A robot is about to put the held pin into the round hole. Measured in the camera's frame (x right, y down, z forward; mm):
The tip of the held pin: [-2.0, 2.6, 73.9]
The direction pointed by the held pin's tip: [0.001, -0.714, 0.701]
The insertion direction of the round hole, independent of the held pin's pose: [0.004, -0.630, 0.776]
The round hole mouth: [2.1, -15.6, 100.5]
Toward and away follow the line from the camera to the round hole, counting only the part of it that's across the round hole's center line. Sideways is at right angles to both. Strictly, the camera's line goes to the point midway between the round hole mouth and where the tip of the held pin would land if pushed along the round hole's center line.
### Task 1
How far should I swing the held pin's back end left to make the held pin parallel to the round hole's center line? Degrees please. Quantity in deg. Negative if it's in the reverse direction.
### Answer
0
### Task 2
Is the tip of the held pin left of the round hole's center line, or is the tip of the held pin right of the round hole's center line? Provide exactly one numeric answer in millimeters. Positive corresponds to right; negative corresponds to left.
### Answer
-4
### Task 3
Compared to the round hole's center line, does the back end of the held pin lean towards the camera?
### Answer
No
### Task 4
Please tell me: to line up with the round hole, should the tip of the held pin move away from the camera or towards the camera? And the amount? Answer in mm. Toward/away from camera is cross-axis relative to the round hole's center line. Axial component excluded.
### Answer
Away, 3 mm
